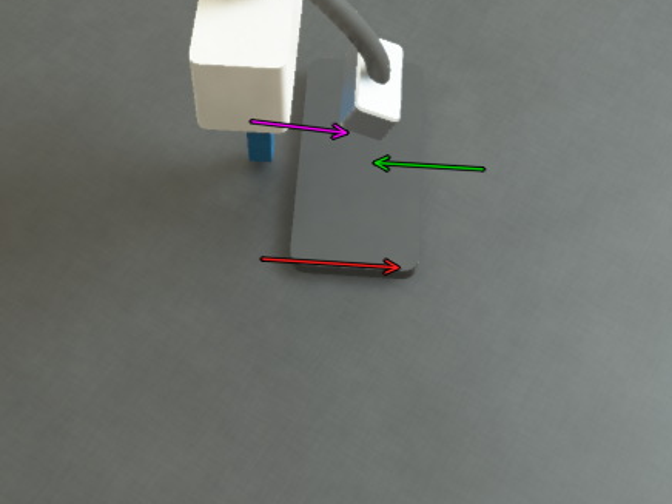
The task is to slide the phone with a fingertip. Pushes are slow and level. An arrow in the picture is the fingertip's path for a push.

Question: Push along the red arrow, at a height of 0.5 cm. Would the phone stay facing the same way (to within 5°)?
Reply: No

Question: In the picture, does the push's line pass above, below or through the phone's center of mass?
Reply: Below it

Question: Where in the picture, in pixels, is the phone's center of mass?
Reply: (360, 162)

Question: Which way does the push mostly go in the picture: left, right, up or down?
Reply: right

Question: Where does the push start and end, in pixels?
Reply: From (262, 258) to (397, 267)
